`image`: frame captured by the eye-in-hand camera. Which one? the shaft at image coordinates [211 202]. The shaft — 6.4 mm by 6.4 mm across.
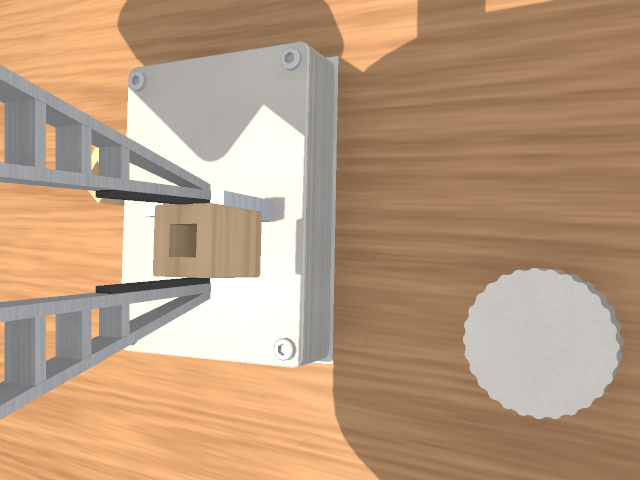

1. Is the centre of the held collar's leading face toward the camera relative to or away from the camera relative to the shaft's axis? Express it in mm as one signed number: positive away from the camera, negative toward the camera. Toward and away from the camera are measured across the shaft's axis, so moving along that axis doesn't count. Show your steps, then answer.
Leading end at [233, 244], shaft at [211, 202]
Gap along the axis ≈ 9.1 mm
Pushed straight on, it lands at [253, 245]
Its miss has a component of 46.9 px toward the camera
Scale that way ≈ 3.21 px/mm
Offset = 46.9 / 3.21 = 14.6 mm
Answer: -14.6
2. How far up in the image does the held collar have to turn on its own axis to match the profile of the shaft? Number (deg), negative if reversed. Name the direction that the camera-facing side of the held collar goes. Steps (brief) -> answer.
Across its leading end, its midline runs from [232, 276] to [234, 211]
Matched to the shaft, that would run from [232, 276] to [234, 211]
So it's rolled about 0°
Answer: 0
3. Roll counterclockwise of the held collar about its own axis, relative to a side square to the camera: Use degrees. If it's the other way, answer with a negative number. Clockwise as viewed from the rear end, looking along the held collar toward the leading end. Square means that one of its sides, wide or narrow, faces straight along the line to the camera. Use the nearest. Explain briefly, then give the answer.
Across its leading end, its midline runs from [232, 276] to [234, 211]
Square to the camera, that would run from [231, 276] to [236, 211]
So it's rolled about 3° counterclockwise
Answer: 3
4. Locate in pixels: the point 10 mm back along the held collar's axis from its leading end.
[209, 242]
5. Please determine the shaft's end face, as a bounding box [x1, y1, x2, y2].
[204, 193, 218, 210]
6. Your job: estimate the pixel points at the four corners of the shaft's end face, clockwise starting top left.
[205, 194], [218, 193], [218, 210], [204, 210]
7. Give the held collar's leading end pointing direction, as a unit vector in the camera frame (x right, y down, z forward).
[0.43, 0.05, 0.90]
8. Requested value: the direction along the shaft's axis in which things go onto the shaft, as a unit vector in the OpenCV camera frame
[0.43, 0.05, 0.90]
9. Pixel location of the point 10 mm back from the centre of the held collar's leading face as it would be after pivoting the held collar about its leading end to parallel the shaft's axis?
[209, 242]
